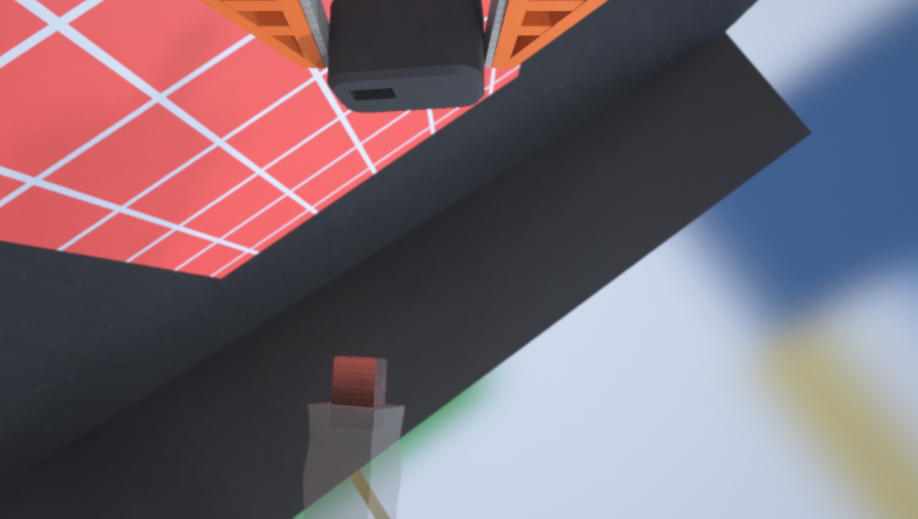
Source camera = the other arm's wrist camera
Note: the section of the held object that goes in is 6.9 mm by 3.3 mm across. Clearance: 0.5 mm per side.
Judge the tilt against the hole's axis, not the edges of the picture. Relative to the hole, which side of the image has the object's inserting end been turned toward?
Right
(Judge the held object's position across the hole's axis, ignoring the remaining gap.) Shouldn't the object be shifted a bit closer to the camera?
No
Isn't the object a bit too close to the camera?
Yes
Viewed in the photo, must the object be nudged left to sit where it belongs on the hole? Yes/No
No
